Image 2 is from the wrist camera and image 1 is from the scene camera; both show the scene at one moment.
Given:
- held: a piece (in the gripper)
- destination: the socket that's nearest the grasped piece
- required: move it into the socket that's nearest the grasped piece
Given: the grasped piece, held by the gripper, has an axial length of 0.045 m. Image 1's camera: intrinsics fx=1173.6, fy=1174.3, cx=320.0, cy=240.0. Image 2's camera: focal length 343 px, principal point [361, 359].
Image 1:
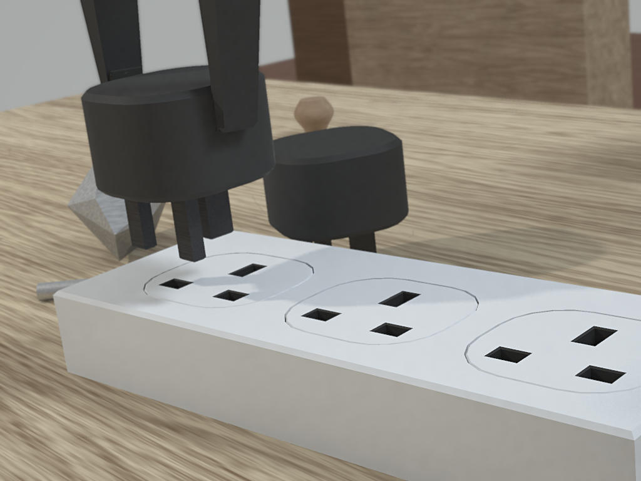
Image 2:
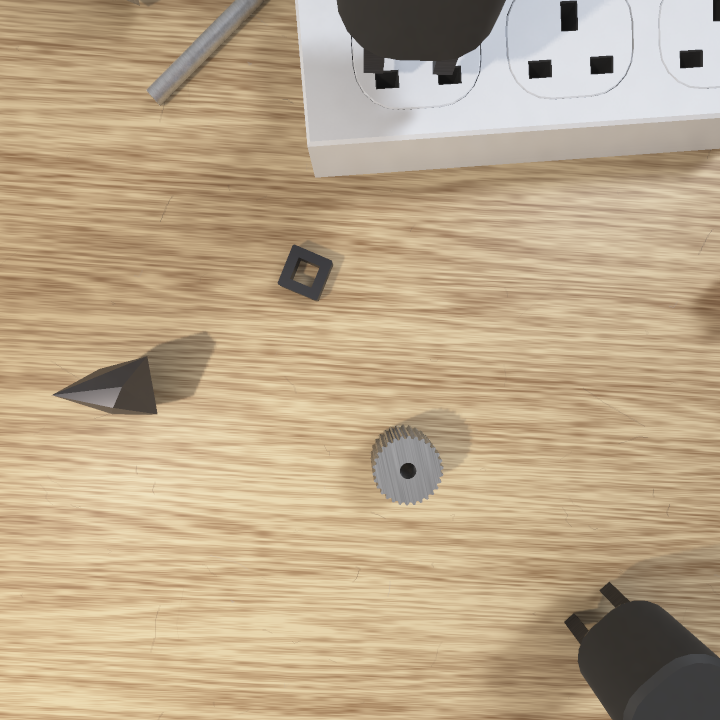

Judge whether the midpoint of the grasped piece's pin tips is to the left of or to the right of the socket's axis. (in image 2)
Left

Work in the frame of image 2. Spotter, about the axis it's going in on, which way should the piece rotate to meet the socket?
Counterclockwise

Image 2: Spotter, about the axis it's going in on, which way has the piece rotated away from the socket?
Clockwise

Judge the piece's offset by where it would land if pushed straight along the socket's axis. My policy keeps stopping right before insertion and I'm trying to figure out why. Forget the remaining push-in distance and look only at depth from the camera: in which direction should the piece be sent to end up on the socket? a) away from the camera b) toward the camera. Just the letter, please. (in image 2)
a

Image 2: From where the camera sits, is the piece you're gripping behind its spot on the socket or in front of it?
In front
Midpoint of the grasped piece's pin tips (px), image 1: [196, 243]
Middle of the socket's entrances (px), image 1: [228, 278]
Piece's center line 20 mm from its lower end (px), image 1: [185, 171]
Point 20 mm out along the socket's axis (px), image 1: [218, 208]
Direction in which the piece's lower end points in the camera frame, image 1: [0.11, 0.95, 0.29]
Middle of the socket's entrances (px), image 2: [416, 48]
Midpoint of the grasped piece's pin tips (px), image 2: [408, 37]
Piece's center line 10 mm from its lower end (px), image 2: [413, 6]
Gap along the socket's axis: 11 mm
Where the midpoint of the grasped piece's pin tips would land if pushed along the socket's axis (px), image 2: [403, 65]
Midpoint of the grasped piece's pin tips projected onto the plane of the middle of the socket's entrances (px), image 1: [202, 281]
